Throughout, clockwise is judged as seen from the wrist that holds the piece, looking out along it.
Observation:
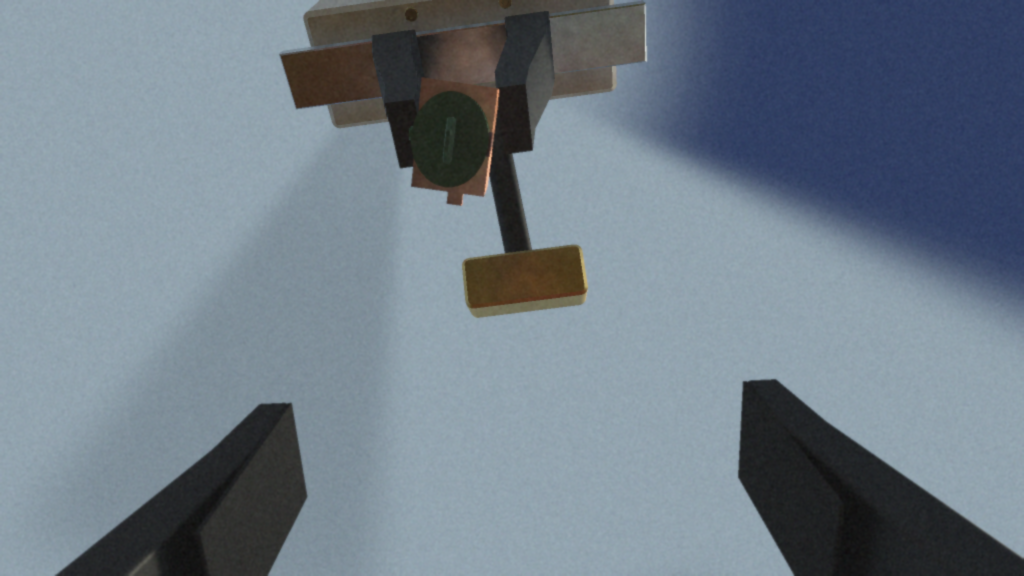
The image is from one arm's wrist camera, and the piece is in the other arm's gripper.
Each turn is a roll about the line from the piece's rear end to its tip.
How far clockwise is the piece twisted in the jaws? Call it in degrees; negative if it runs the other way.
-15.3
